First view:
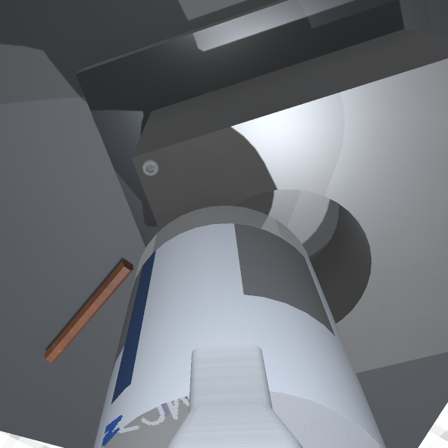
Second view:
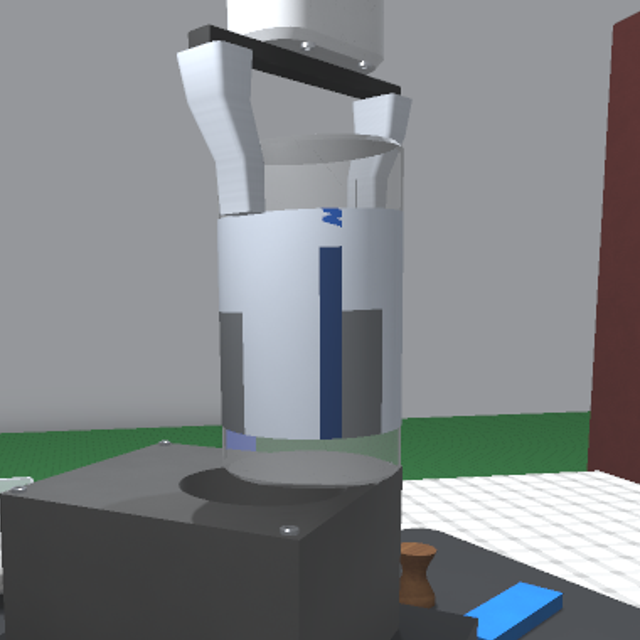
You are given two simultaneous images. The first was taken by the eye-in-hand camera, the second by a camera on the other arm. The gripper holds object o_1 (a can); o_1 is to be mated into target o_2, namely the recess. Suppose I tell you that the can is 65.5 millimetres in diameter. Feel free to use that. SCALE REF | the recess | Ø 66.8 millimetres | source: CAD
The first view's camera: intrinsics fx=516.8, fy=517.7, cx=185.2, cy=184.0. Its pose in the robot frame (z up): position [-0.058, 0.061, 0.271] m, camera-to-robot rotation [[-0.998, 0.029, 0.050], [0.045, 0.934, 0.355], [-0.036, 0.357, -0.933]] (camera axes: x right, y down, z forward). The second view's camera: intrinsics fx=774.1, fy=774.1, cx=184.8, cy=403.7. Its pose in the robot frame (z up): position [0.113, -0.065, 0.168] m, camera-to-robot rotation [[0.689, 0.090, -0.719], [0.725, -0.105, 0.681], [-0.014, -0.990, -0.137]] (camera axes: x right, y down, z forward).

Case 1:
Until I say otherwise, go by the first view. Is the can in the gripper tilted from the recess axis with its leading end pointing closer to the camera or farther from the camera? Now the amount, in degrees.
farther, 1°
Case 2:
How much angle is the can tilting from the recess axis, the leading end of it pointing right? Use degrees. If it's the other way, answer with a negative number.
0
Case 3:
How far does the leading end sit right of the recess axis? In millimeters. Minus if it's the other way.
-23.3
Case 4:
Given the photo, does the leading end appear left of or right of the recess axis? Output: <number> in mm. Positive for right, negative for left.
-23.3
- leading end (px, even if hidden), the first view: (223, 285)
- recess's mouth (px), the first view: (283, 269)
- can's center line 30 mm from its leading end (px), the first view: (227, 334)
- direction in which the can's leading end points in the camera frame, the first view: [0.03, -0.34, 0.94]
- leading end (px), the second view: (310, 467)
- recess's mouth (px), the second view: (262, 483)
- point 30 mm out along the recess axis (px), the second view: (262, 409)
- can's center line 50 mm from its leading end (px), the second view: (309, 334)
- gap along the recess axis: 10.0 mm
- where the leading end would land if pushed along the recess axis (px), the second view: (310, 493)
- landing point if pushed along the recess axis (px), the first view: (223, 271)
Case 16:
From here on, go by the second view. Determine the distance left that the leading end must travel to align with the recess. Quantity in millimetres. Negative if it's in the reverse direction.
18.4
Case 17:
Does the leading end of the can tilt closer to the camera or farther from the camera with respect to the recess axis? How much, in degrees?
farther, 1°
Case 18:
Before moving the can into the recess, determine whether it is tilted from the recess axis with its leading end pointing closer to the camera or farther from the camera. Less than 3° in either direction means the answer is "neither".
neither
